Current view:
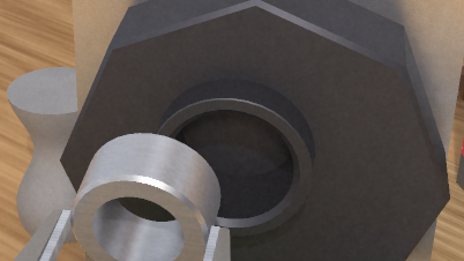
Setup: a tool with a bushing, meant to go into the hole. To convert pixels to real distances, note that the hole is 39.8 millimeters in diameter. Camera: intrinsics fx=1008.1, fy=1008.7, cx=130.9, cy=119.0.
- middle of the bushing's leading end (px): [153, 187]
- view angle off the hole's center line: 33.4°

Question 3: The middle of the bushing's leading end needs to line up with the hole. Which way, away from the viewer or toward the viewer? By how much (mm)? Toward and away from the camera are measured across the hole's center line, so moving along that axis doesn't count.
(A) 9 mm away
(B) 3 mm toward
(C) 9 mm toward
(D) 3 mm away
A

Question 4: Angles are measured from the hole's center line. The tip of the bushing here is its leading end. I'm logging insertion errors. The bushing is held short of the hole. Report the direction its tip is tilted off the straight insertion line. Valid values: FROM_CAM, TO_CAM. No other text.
TO_CAM

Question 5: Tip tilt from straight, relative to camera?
6.6° toward the camera.
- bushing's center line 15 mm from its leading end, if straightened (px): [143, 218]
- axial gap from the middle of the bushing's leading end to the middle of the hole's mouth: 33 mm
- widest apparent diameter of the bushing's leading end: 135 px
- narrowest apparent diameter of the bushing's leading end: 100 px
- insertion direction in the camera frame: [0.21, -0.49, 0.84]
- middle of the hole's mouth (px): [229, 170]
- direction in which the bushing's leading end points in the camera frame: [0.24, -0.58, 0.78]
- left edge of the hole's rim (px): [168, 153]

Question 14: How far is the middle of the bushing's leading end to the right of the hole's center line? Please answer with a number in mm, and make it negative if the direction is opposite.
-20
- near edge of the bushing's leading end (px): [166, 136]
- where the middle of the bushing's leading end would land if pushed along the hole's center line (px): [173, 129]
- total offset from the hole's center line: 22 mm
